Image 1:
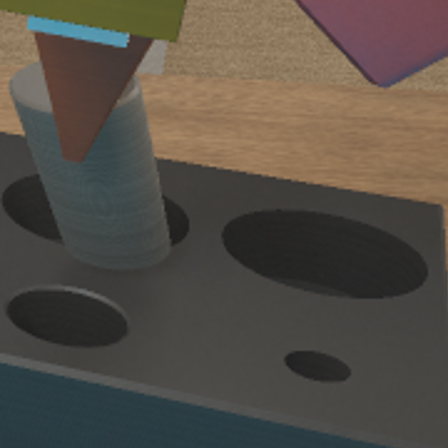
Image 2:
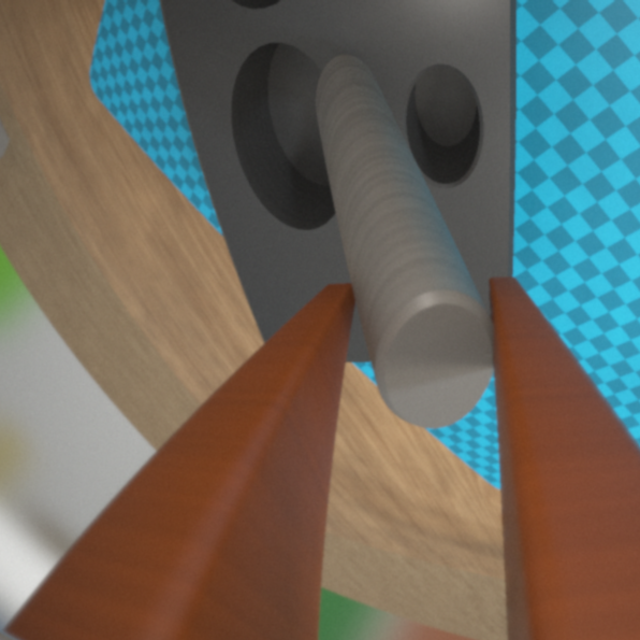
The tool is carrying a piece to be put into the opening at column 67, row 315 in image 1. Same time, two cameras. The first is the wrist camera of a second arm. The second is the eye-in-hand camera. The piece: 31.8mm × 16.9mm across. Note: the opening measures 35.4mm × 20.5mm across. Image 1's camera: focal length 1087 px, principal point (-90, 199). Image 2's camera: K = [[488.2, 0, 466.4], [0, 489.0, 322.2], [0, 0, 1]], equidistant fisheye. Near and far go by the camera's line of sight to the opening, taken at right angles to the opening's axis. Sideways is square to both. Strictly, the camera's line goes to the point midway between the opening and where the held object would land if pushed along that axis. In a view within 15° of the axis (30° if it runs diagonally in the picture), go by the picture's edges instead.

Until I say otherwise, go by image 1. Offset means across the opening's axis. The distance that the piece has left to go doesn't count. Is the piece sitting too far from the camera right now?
Yes
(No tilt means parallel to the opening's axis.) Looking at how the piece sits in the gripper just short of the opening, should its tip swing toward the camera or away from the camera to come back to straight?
Its tip should swing 17° toward the camera.
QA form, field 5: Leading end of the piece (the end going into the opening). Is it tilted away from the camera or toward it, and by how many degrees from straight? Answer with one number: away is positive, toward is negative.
17°
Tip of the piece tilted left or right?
Right
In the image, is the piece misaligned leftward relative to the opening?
No
